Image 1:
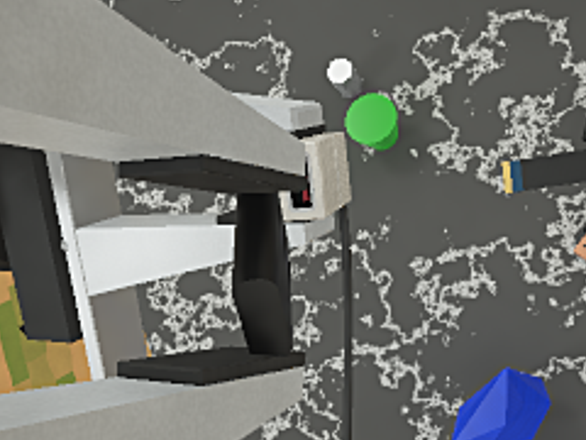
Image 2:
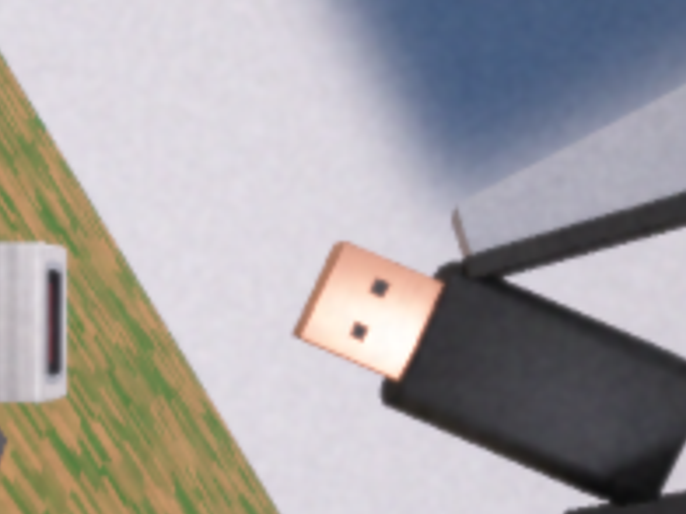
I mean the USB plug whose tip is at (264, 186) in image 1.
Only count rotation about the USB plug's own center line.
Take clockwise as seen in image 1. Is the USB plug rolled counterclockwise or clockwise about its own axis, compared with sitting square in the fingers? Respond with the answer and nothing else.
Counterclockwise
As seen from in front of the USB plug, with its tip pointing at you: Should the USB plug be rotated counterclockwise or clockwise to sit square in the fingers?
Counterclockwise
